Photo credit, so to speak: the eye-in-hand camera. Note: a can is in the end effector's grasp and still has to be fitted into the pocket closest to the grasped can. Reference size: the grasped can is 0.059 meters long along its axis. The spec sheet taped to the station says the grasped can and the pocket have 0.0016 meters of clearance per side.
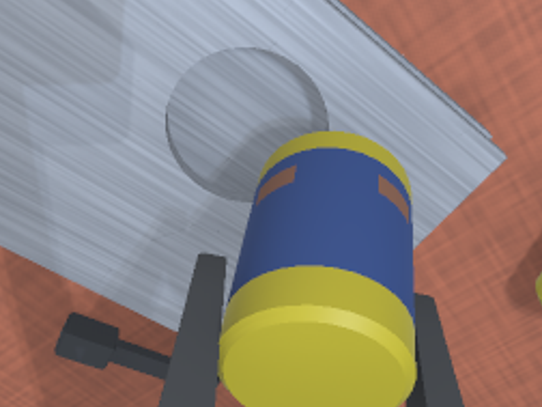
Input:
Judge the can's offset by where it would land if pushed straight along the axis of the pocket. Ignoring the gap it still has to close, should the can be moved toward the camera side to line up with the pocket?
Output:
Yes

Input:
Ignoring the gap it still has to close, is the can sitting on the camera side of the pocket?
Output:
No

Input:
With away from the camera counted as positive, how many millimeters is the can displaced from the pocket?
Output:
12.9 mm

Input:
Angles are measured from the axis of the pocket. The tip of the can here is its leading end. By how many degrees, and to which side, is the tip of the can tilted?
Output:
10° to the right

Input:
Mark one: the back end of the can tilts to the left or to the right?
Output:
left

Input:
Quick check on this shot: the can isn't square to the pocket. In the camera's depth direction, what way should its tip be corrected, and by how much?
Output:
Away from the camera, 8°

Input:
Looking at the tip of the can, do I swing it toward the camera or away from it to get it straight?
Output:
Away

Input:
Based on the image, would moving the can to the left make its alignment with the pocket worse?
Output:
No

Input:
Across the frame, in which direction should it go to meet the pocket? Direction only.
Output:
left

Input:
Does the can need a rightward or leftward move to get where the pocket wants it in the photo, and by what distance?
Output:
Leftward, 20.2 mm
